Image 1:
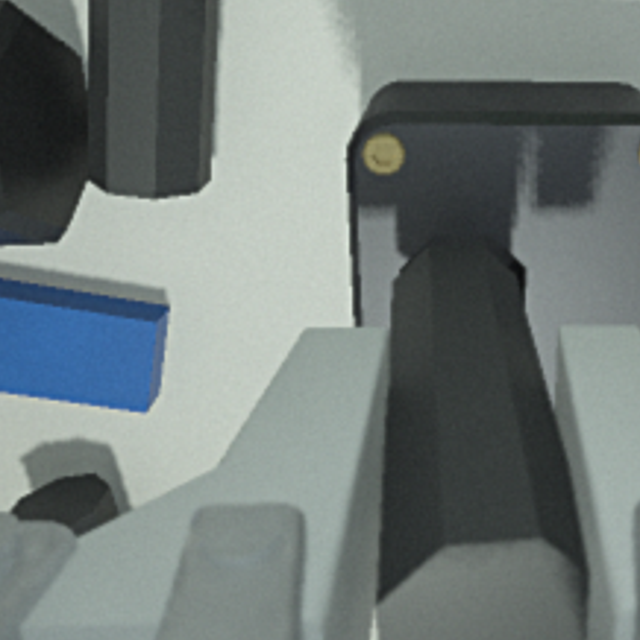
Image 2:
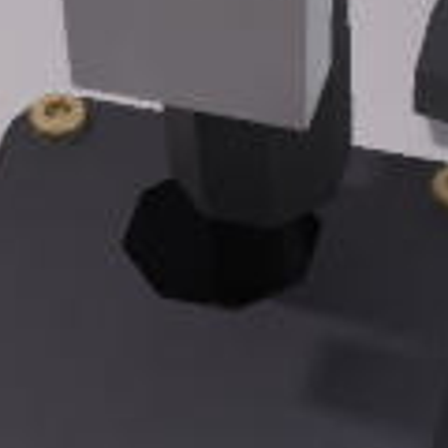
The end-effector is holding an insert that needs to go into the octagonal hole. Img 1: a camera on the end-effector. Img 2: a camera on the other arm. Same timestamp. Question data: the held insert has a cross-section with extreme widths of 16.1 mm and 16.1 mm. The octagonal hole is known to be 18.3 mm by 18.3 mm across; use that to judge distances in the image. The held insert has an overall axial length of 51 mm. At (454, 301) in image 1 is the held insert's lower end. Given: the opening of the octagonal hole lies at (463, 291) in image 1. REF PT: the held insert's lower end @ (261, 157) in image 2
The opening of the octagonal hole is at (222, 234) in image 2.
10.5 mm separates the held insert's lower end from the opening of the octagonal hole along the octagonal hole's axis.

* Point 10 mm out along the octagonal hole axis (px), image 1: (463, 324)
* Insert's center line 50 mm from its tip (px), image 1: (490, 619)
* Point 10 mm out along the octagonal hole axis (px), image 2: (220, 162)
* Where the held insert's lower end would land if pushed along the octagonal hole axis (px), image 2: (262, 233)
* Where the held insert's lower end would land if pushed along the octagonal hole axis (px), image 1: (455, 268)

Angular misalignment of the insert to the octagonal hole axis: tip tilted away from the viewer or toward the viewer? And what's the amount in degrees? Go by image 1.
Toward, 1°

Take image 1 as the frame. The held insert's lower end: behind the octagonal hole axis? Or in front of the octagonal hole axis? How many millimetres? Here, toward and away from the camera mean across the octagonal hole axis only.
In front, 3.7 mm

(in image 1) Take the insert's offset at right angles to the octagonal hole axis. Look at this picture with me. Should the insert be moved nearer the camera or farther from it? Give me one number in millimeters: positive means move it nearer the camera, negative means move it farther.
-3.7 mm

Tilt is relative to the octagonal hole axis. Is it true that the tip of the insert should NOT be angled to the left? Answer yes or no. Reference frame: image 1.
yes

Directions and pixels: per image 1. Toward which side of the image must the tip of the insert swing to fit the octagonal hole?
Right

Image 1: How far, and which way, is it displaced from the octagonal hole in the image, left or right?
1.2 mm left

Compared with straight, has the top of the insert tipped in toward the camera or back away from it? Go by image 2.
It has tipped 3 degrees in toward the camera.

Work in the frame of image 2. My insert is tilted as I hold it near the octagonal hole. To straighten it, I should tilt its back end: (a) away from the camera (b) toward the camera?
a
